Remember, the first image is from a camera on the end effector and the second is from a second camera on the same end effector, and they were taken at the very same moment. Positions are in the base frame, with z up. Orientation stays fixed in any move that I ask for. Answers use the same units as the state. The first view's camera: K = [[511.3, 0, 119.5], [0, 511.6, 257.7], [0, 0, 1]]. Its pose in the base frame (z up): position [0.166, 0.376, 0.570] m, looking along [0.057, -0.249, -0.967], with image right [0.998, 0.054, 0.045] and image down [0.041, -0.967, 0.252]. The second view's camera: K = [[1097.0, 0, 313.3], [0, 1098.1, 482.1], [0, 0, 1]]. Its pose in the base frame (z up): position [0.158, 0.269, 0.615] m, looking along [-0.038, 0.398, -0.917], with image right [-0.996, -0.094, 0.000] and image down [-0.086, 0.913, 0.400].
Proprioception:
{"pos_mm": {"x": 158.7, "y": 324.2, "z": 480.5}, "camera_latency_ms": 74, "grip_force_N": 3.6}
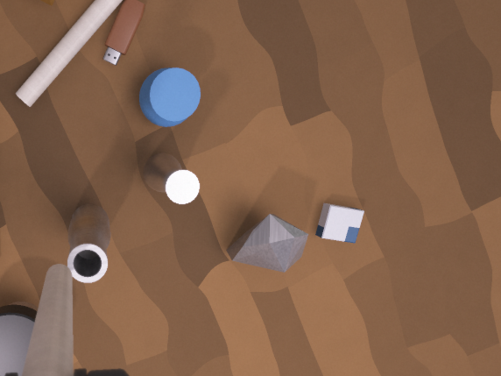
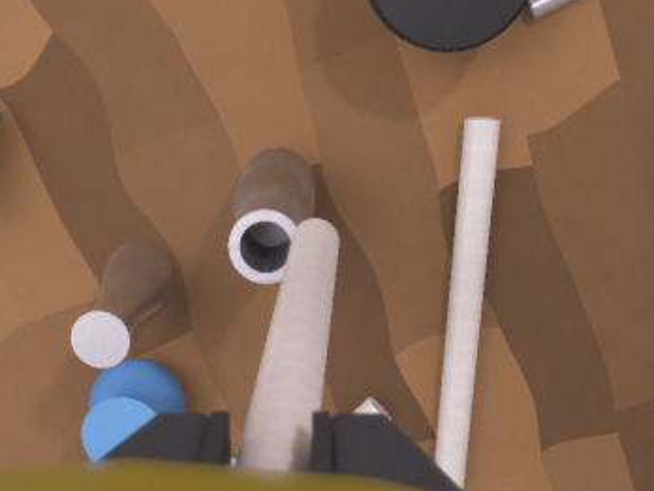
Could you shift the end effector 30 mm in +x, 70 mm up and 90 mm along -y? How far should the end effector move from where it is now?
{"x": 30.0, "y": -90.0, "z": 70.0}
